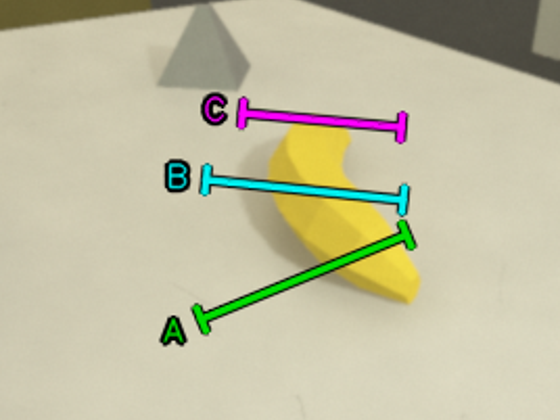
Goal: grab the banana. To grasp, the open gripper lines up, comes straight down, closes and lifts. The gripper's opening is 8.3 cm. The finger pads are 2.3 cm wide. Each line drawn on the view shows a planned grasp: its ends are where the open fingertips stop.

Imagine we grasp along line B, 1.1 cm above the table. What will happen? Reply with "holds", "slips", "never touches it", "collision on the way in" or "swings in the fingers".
holds
